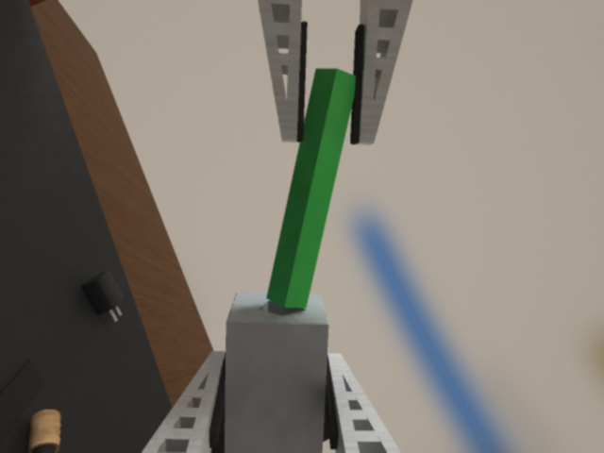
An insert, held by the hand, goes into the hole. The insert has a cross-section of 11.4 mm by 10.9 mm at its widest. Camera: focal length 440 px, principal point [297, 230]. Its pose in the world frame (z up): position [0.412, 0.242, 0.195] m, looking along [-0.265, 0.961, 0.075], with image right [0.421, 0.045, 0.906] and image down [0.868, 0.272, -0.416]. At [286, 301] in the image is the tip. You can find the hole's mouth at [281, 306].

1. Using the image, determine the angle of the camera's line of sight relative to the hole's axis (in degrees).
71°

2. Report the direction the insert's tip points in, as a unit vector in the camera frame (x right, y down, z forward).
[-0.21, 0.97, 0.11]

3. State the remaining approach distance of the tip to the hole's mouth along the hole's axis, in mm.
2.4 mm

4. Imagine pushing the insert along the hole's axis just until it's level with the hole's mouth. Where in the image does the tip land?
[286, 309]

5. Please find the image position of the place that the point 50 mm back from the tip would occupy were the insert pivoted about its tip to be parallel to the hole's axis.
[293, 119]

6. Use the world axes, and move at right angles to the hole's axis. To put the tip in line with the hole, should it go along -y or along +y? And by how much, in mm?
+y, 1.9 mm

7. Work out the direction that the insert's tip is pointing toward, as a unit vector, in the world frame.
[0.72, 0.36, -0.59]

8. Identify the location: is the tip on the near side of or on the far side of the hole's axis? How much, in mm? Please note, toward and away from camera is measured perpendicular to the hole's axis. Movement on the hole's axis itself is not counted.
Near side, 2.2 mm

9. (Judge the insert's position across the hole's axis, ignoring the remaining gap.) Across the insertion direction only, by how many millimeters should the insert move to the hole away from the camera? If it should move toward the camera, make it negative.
+2.2 mm

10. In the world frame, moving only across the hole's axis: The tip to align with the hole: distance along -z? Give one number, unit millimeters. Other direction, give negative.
0.9

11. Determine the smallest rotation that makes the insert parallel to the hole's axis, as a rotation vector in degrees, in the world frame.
[5, -9, 1]

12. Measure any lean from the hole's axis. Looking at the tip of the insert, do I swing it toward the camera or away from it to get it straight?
Away

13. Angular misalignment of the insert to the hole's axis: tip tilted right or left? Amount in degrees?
Left, 10°

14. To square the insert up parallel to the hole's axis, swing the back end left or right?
Left

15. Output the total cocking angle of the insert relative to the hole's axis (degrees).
11°

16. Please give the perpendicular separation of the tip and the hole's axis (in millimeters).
2.6 mm
